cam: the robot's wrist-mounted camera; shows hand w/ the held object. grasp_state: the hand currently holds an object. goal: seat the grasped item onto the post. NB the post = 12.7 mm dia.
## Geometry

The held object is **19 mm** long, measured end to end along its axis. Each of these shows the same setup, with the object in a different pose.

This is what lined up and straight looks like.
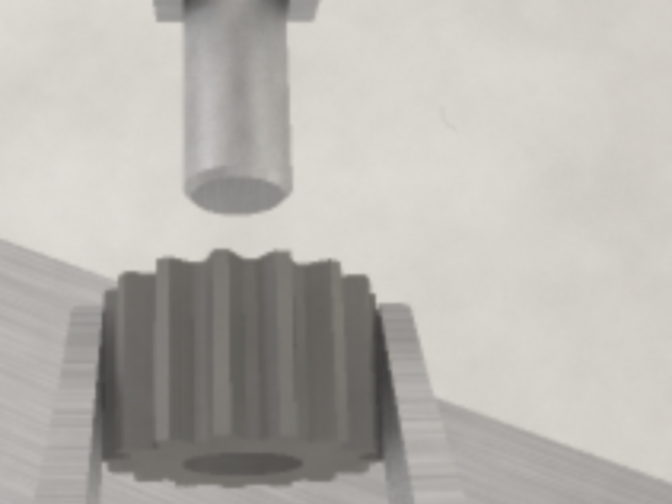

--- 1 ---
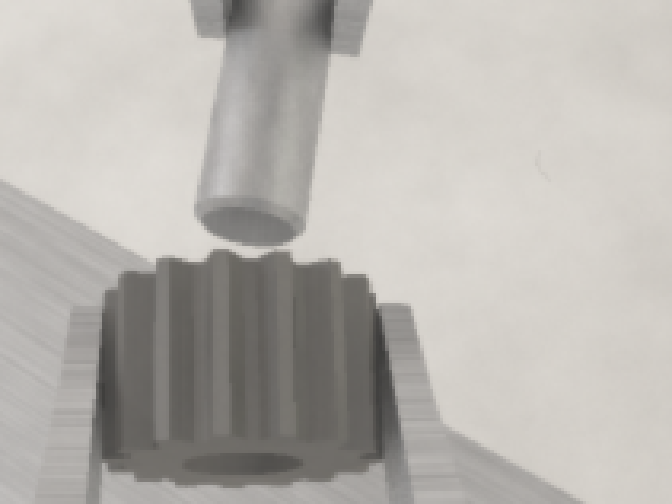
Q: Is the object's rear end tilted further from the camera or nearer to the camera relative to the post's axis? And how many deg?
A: 1° nearer
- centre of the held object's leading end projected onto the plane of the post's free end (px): [250, 235]
